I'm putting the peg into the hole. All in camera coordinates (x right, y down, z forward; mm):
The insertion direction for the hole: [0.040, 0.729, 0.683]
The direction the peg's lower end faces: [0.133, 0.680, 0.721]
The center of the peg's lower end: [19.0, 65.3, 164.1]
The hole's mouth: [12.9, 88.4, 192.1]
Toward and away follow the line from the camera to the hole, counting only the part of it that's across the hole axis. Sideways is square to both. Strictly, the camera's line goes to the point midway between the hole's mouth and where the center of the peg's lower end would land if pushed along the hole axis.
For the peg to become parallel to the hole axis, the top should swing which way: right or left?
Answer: right
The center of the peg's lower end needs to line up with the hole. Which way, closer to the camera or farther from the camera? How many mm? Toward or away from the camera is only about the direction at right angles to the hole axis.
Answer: farther, 3.7 mm
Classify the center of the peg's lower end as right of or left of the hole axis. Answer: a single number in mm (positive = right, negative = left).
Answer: 8.0
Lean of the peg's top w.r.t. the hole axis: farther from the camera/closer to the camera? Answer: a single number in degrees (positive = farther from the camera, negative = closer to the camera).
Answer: -4.1
